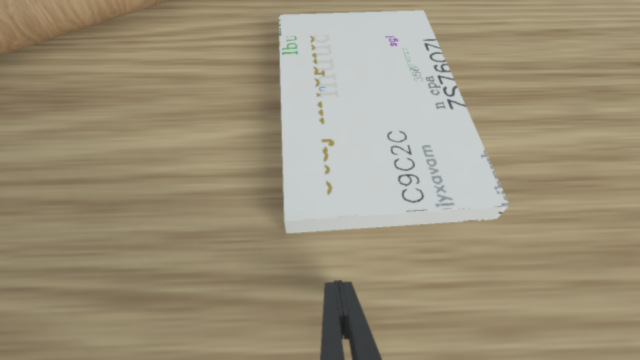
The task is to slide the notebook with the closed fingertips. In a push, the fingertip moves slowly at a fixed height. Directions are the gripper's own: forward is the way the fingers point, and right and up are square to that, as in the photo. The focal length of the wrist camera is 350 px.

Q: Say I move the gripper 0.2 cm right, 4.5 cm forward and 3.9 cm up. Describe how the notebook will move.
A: It slides, and turns clockwise by about 5° (seen from above).
